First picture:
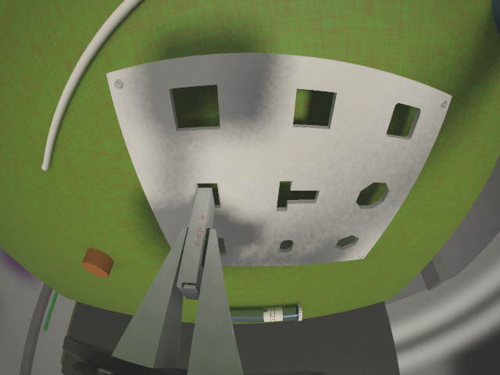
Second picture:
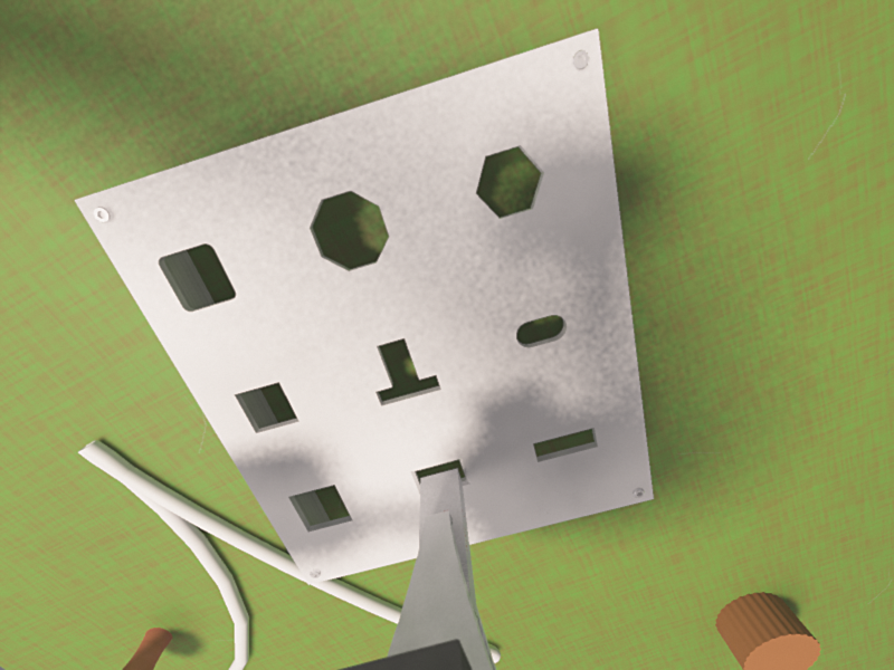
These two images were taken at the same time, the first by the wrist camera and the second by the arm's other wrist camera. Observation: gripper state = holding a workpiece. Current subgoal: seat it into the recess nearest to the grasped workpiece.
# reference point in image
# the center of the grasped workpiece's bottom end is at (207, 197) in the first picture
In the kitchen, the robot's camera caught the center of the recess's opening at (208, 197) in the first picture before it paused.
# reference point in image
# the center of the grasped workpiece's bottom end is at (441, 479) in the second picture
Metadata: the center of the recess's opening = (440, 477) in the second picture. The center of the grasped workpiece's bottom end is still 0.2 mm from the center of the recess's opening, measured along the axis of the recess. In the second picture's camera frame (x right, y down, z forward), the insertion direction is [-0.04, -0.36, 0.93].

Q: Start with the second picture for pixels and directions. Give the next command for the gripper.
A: It's lined up and straight, so slide it straight in.
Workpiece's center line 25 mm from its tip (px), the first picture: (199, 238)
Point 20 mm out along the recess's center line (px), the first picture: (203, 228)
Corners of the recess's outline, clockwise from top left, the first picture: (196, 184), (216, 184), (220, 209), (201, 209)
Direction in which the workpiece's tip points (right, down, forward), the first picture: [0.00, -0.68, 0.73]
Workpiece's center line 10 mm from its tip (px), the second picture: (442, 500)
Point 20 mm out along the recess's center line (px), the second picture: (442, 521)
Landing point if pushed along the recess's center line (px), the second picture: (441, 479)
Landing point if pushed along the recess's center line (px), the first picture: (207, 197)
